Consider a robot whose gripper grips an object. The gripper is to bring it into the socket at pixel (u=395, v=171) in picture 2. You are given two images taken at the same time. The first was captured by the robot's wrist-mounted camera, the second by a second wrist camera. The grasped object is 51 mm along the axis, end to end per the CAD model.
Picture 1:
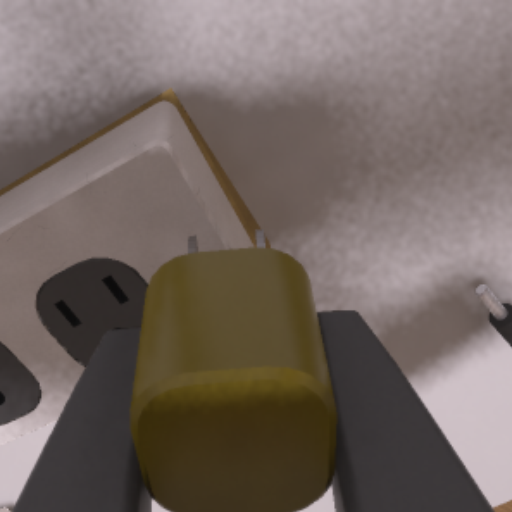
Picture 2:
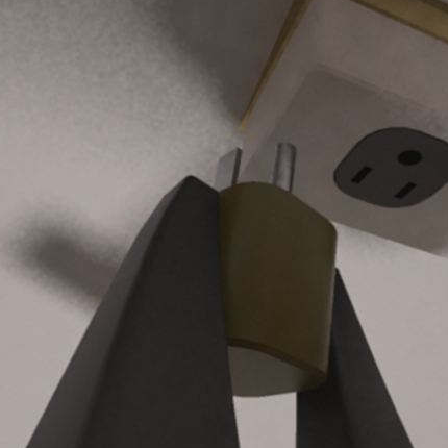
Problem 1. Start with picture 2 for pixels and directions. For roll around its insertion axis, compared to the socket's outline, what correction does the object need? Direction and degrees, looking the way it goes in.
Counterclockwise 23°

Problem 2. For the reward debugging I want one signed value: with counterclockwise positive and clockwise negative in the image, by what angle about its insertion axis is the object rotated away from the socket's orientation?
-23°

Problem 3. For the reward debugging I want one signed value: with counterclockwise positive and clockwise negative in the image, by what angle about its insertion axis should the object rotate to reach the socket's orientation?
23°

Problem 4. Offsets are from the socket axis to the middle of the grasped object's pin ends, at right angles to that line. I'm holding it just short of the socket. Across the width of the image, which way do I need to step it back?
To the right.

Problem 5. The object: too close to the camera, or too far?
Too close

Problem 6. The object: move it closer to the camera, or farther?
Farther

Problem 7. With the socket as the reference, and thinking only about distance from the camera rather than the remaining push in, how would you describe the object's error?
Closer to the camera than the target
